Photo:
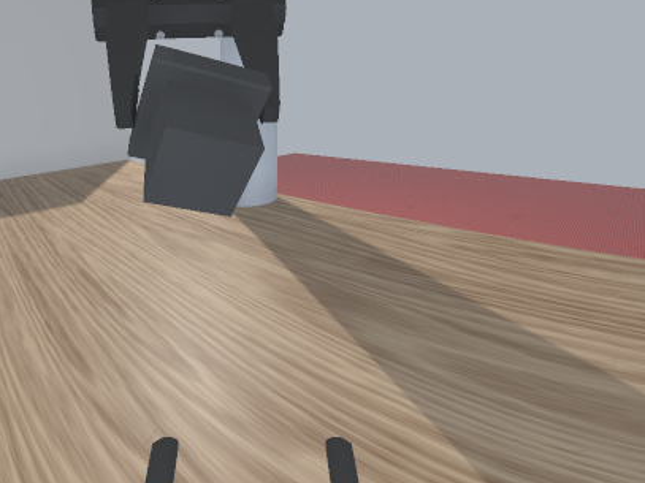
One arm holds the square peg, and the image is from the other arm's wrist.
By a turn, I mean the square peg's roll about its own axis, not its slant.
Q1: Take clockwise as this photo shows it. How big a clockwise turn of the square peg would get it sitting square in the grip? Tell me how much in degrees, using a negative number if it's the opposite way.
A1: -18
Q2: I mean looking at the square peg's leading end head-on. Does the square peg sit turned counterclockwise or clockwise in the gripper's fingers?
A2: clockwise
